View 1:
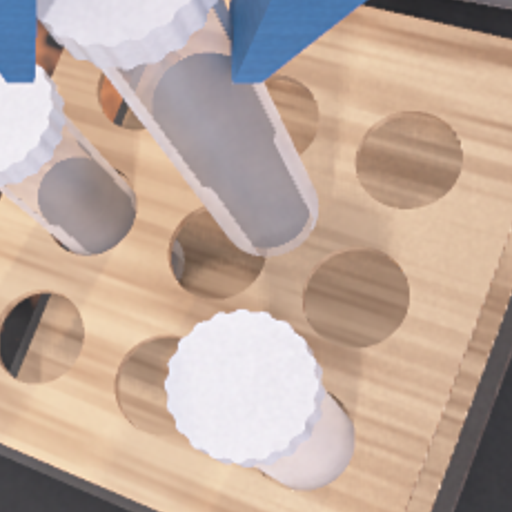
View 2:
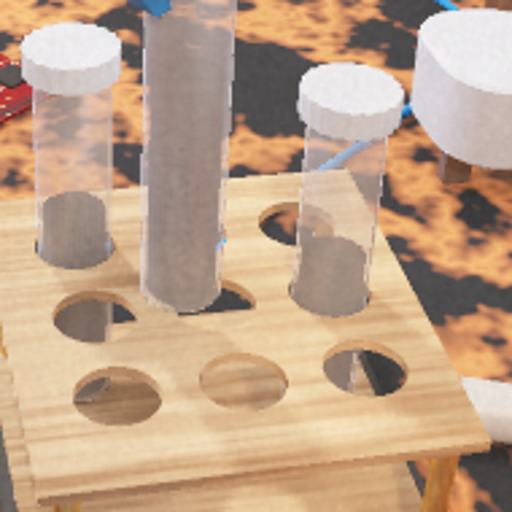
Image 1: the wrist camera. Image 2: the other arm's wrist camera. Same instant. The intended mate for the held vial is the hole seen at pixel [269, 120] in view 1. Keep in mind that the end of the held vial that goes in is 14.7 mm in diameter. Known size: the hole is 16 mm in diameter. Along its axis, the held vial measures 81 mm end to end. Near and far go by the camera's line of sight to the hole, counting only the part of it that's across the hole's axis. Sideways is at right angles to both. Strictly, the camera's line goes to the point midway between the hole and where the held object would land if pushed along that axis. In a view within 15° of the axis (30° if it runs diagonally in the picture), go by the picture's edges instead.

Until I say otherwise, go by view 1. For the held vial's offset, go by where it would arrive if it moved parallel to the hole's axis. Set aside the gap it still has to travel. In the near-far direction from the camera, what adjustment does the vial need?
Move it farther from the camera.

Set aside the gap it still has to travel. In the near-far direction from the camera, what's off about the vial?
It's too near the camera.
